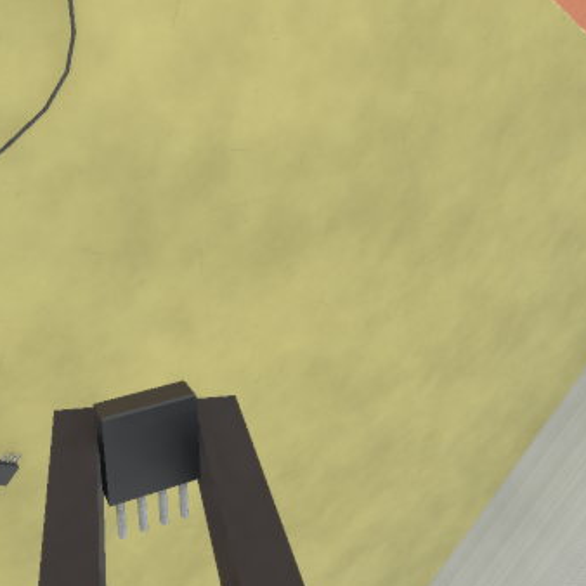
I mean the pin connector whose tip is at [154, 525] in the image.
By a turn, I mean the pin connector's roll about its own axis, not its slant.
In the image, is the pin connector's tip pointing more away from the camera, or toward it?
Away

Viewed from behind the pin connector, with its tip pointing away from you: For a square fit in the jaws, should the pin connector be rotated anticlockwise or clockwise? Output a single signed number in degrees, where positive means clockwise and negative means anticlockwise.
+16

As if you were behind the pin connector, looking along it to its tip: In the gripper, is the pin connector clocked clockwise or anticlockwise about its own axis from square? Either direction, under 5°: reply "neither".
Anticlockwise
